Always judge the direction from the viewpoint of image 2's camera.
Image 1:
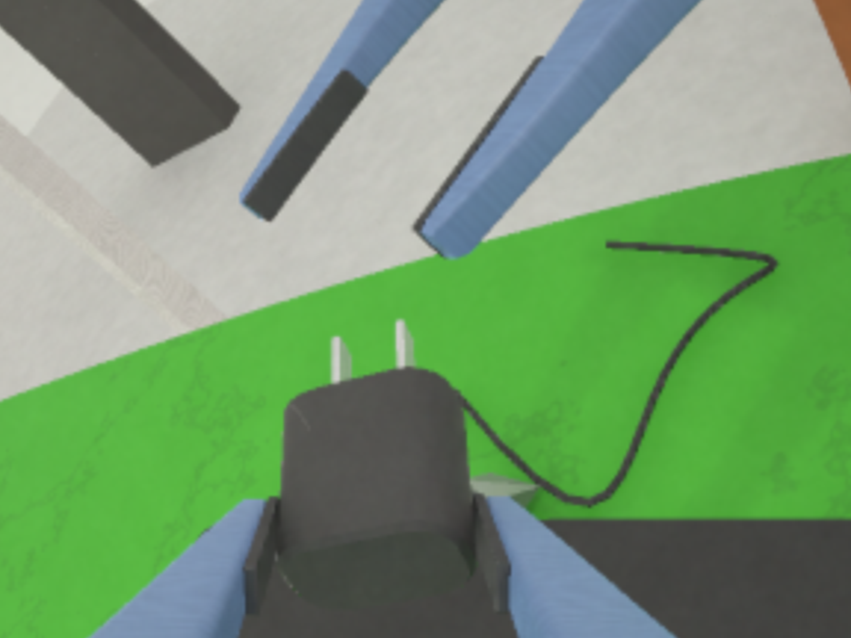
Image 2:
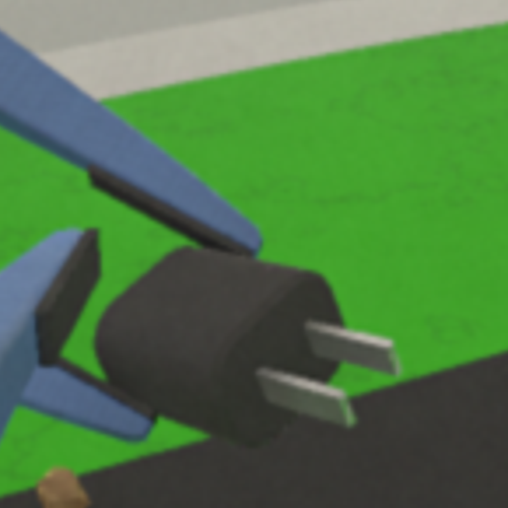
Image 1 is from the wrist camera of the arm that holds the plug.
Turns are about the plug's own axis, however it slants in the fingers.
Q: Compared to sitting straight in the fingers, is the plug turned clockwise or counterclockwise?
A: Clockwise

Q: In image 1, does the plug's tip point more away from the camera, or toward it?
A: Away
